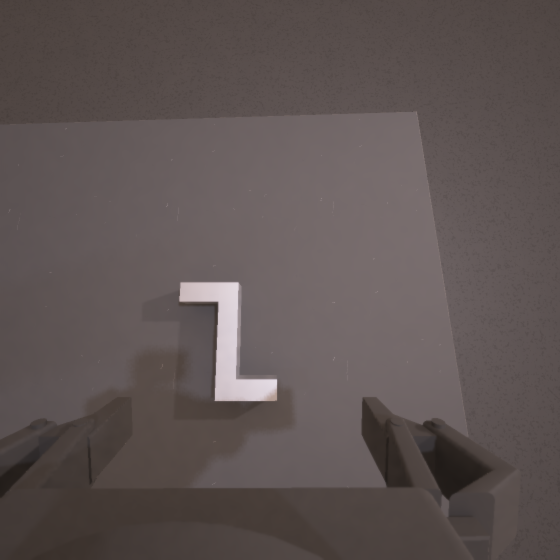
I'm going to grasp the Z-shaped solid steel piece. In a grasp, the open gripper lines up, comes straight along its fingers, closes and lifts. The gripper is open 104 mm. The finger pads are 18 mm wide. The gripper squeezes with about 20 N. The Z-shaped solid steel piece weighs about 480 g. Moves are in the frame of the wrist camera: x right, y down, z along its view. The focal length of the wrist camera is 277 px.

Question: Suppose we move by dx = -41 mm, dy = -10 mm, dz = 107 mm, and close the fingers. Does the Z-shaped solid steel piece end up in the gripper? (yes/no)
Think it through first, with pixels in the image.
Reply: Open fingertips: (151, 341) and (276, 341)
Their height above the table: 21 mm
Way in: clear.
The fingers overlap it by 4 mm from their tips.
Width at the pads: 15 mm
Once gripped, the pads press on it head-on.
Weight: about 480 g
Center of mass: (229, 339)
The pads can hold that.
Answer: yes

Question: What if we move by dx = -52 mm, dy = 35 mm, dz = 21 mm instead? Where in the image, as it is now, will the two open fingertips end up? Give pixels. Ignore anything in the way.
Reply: (53, 463) and (251, 462)

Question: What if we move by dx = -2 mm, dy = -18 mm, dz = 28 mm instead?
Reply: (155, 359) and (343, 359)

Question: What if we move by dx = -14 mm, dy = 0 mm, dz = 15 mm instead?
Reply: (119, 401) and (325, 401)

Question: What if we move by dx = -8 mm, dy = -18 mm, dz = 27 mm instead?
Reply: (144, 359) and (333, 360)

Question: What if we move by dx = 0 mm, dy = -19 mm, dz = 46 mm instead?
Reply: (172, 348) and (339, 349)

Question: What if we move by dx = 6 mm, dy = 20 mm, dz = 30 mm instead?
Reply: (170, 426) and (356, 426)

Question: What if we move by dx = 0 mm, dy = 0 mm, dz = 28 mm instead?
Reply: (158, 391) and (347, 391)
